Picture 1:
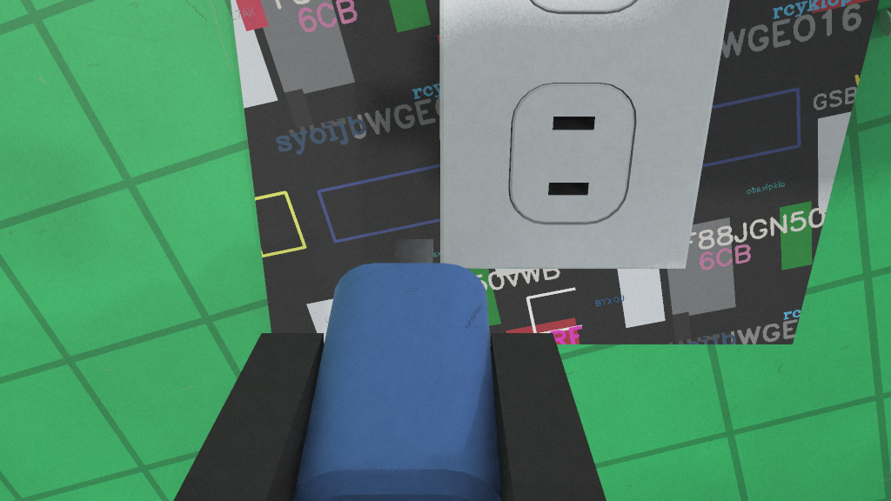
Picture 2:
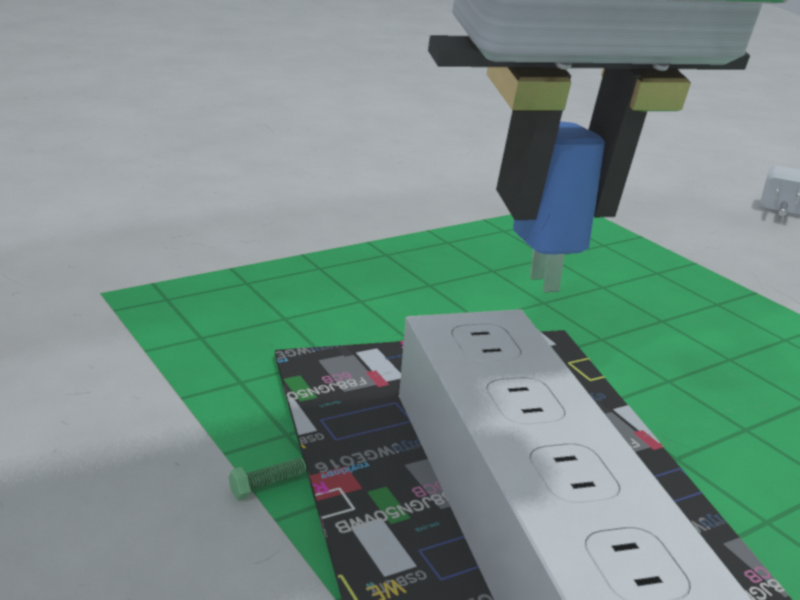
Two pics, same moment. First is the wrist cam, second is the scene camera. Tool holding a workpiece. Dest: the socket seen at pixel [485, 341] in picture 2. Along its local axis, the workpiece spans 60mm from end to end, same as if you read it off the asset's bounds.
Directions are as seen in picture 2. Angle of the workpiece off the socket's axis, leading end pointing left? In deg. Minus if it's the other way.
-1
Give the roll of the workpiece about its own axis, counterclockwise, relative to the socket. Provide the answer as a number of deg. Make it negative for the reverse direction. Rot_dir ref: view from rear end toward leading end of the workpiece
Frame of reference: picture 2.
0
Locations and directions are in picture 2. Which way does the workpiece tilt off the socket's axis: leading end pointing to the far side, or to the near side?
Near side
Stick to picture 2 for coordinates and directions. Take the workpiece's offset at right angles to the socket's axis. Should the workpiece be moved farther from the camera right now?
No
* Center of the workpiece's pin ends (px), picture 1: (415, 272)
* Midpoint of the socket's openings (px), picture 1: (571, 156)
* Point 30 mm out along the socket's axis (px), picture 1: (599, 233)
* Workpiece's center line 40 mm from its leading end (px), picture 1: (406, 440)
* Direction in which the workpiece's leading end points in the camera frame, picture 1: [0.00, -0.53, 0.85]
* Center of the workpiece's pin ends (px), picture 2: (544, 285)
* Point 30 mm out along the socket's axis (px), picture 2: (495, 268)
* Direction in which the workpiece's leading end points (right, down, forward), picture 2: [-0.06, 0.92, 0.40]
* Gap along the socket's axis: 13.7 mm
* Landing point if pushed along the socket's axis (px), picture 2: (539, 316)
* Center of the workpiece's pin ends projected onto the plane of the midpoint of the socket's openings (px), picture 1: (417, 236)
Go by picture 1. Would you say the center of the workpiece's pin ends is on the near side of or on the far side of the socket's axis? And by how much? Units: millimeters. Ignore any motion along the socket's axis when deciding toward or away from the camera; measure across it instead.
Far side, 12.0 mm
